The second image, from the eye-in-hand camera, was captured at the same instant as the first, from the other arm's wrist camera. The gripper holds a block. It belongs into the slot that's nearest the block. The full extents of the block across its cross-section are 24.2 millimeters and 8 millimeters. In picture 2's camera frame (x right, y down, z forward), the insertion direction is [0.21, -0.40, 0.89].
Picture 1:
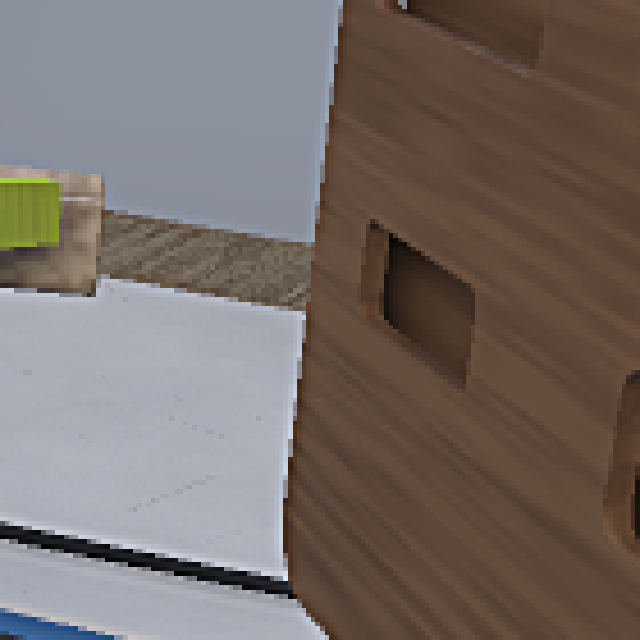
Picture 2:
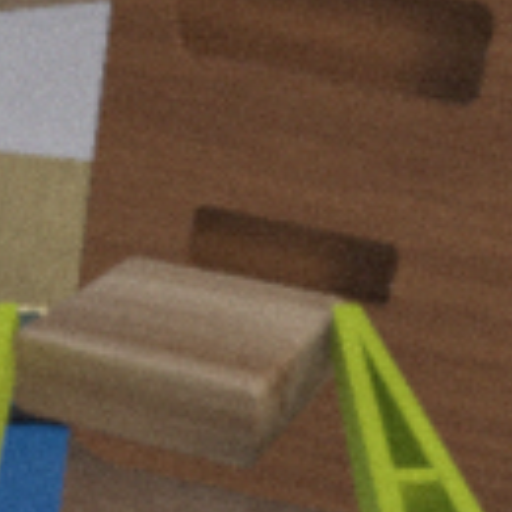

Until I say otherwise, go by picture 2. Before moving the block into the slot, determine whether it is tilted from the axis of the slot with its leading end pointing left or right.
right
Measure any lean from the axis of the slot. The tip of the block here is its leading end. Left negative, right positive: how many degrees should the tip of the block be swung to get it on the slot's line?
-15°
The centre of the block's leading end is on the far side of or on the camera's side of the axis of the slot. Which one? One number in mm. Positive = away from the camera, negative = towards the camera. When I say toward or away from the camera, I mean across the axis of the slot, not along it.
-4
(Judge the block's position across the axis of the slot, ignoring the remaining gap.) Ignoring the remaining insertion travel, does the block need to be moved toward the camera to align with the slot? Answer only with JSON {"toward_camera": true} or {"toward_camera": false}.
{"toward_camera": false}
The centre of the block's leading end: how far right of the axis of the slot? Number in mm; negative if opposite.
-4
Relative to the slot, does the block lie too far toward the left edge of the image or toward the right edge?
It lies too far toward the left edge.
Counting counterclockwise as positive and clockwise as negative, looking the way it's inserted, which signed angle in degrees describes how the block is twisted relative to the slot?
7°
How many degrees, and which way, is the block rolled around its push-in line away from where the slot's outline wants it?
7° counterclockwise.
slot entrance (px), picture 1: [413, 304]
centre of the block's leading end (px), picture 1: [99, 233]
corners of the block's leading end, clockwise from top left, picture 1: [103, 173], [106, 197], [95, 299], [94, 265]
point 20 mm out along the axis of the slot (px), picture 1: [187, 300]
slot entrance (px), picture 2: [291, 258]
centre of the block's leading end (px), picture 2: [231, 312]
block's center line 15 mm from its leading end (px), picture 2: [165, 368]
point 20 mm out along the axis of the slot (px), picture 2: [268, 330]
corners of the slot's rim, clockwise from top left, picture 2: [193, 203], [401, 245], [386, 313], [183, 271]
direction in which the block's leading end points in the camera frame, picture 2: [0.45, -0.32, 0.83]
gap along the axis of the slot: 27 mm
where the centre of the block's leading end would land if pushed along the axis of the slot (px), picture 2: [267, 217]
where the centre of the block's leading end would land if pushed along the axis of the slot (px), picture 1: [405, 240]
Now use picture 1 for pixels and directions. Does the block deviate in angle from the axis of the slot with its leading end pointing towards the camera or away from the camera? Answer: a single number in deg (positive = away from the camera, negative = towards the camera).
-14
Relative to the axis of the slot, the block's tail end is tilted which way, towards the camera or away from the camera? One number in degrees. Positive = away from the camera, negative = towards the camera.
14
